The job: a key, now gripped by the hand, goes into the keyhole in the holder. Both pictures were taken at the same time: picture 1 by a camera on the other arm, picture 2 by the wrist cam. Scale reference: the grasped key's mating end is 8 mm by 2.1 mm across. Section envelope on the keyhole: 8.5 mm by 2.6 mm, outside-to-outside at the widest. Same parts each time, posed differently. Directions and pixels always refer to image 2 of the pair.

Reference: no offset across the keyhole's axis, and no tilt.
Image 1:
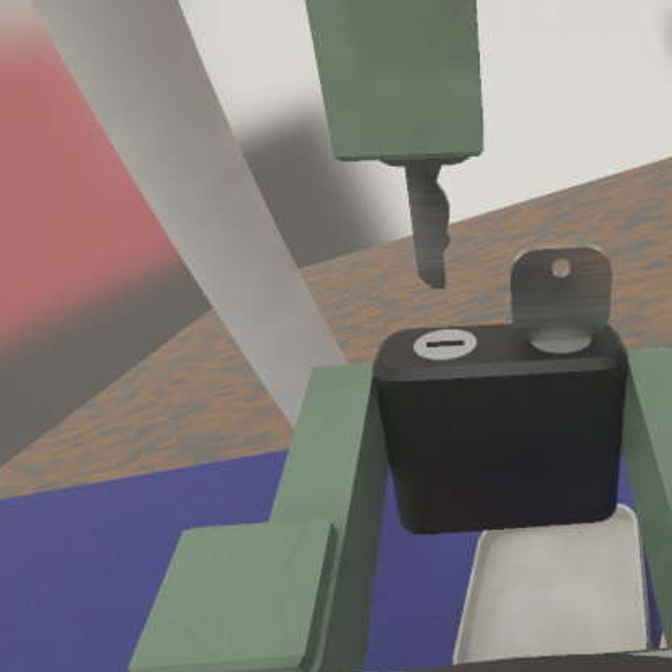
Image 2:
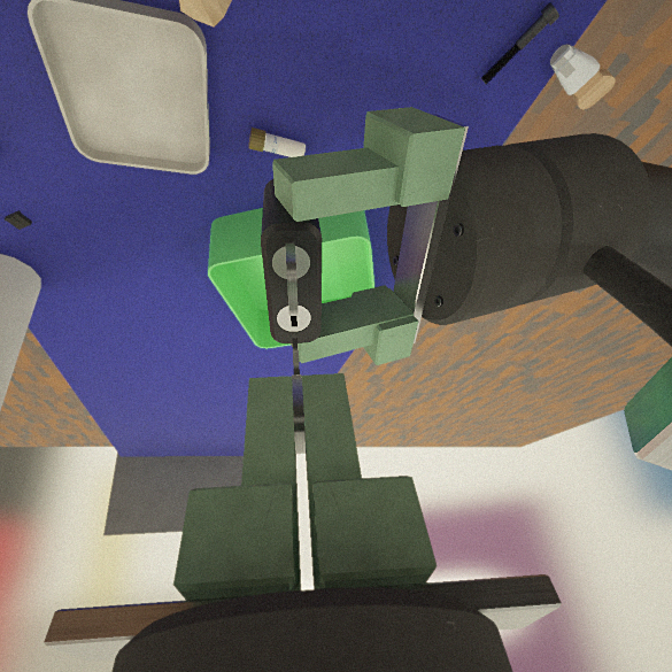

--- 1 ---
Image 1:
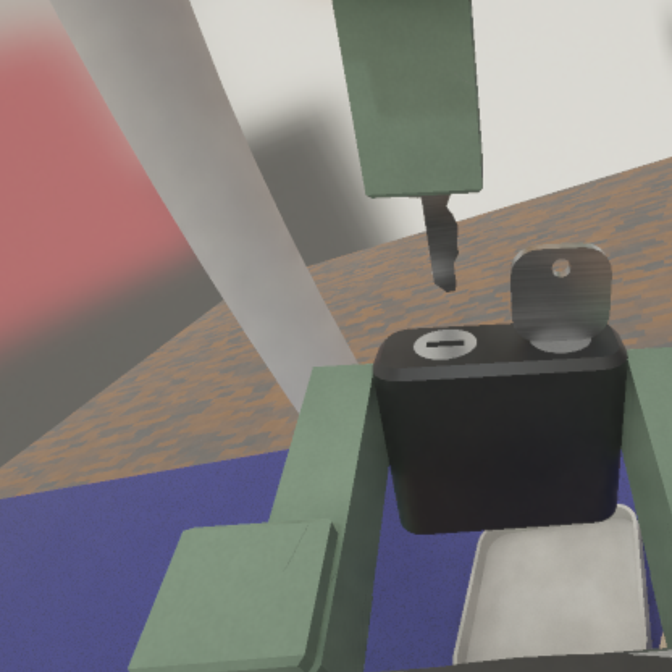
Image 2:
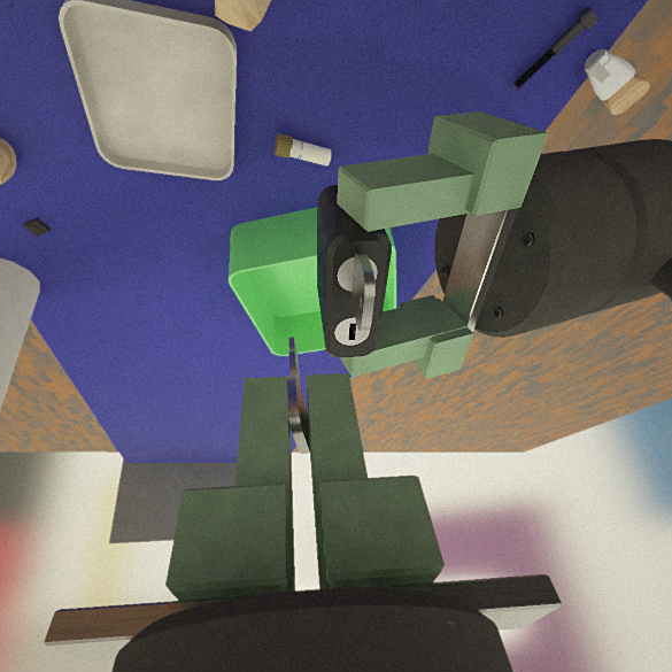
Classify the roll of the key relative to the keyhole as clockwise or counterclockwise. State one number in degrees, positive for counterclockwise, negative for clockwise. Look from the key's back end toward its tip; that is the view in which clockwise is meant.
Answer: 9.8
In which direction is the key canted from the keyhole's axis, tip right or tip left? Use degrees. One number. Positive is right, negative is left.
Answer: -1.7

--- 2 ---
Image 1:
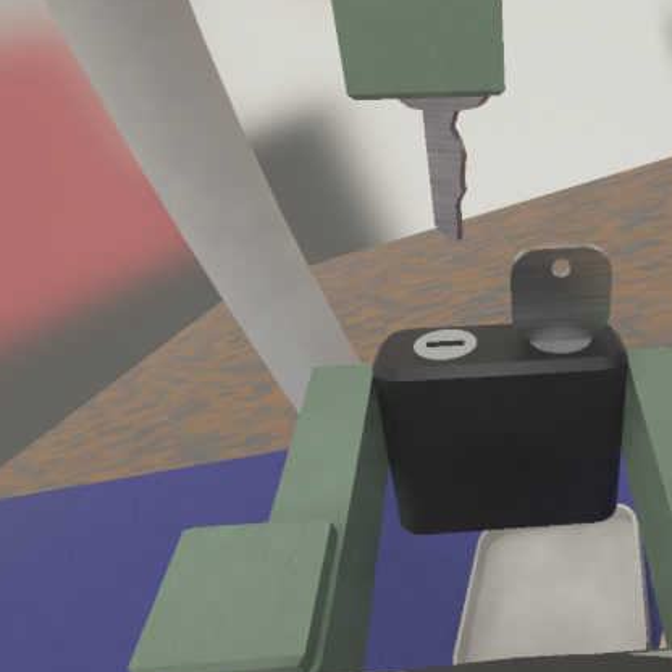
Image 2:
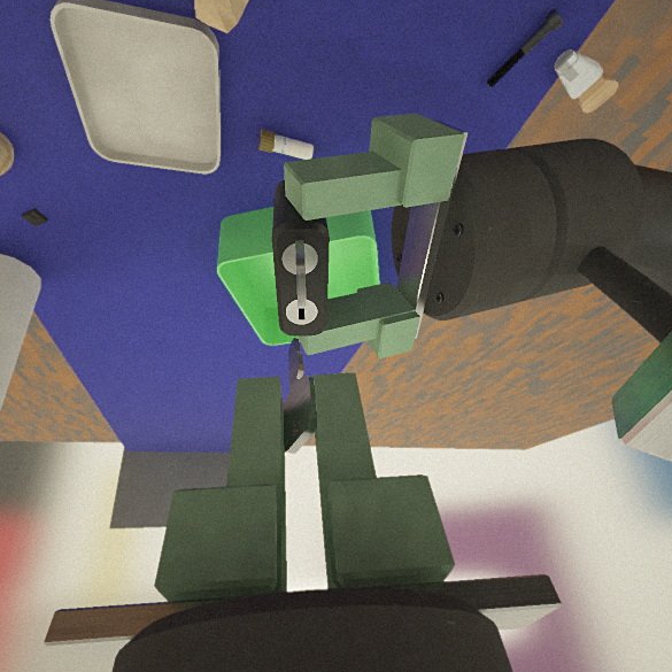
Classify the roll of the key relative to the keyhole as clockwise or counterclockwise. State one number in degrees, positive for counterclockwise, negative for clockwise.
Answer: -28.8
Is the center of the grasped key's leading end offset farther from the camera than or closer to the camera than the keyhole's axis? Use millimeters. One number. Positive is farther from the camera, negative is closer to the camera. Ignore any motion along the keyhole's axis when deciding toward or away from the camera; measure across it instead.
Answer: -3.9
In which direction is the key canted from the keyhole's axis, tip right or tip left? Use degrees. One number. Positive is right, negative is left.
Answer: -1.0
